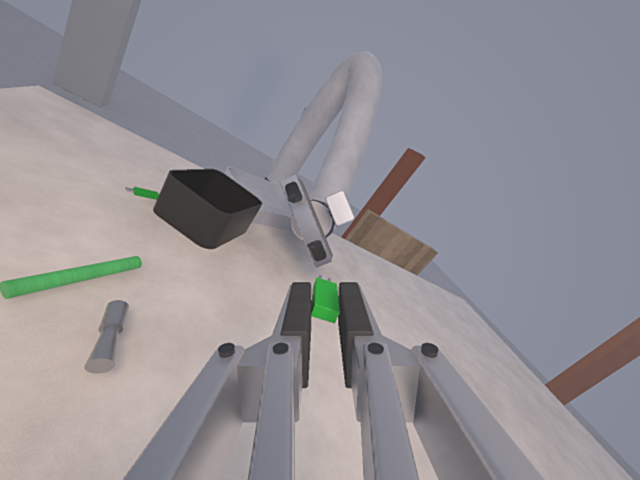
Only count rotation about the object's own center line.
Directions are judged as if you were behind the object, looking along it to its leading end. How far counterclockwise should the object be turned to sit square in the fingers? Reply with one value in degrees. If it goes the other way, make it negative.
+19
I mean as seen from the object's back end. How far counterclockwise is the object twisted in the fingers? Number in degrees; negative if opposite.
-19
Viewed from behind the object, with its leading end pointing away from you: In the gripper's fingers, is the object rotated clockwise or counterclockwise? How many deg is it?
19° clockwise
